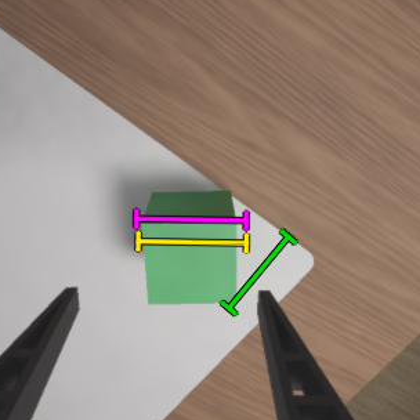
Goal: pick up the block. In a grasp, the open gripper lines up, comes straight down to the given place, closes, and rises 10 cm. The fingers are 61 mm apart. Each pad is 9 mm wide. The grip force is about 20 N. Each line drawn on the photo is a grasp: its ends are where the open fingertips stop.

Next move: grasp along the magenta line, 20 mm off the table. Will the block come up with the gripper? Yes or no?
Yes
